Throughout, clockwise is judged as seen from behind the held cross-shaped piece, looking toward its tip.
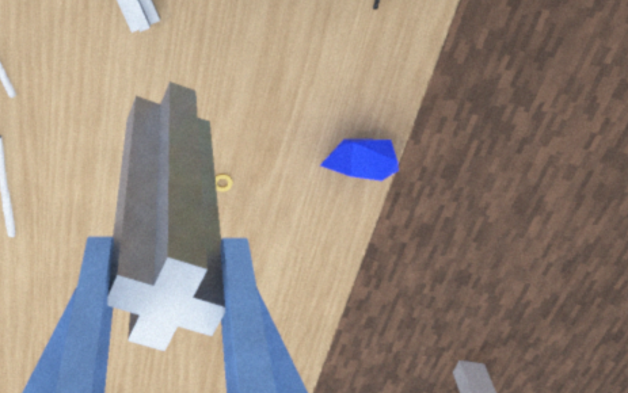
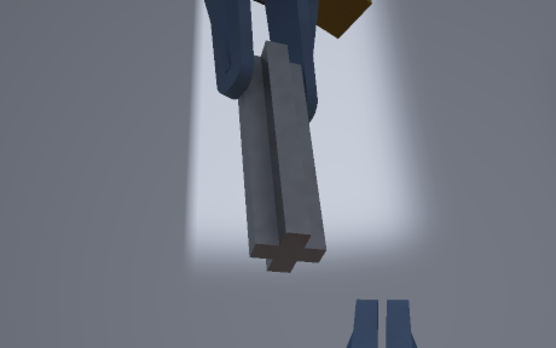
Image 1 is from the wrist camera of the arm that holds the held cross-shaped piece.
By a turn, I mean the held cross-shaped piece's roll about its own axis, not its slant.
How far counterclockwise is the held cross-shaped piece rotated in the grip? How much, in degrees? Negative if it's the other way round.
-20.3

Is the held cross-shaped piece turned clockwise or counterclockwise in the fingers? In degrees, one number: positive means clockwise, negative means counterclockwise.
20.3
